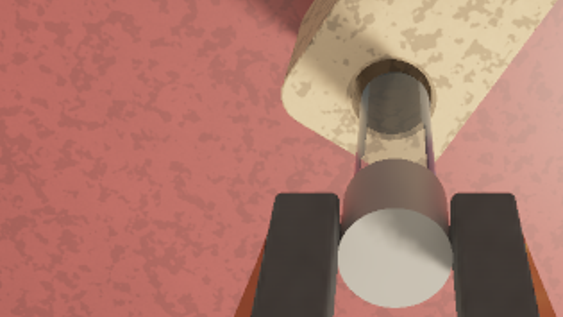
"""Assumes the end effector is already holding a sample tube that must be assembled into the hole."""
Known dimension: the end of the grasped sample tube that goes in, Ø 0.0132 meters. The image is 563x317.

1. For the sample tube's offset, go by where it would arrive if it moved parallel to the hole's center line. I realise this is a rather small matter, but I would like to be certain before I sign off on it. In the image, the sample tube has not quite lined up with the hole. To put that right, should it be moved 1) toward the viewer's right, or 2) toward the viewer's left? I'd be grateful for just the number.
2

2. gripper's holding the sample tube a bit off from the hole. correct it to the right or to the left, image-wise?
to the left
